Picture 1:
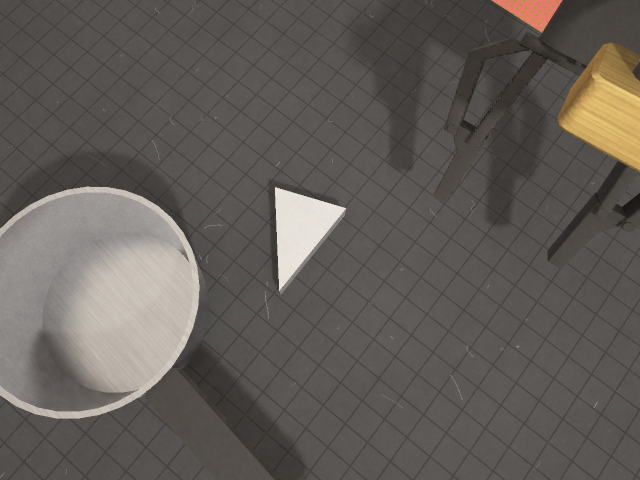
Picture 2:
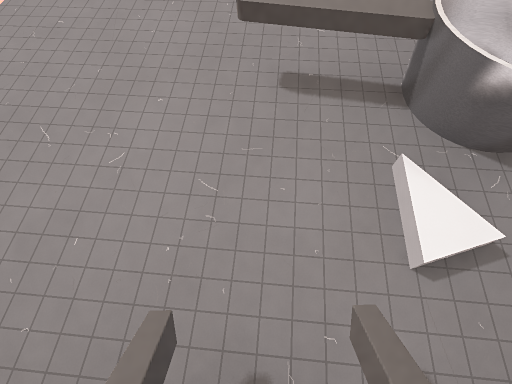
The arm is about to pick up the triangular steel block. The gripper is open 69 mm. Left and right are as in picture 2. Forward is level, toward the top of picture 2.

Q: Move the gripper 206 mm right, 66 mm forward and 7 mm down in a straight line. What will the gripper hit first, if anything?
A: Nothing
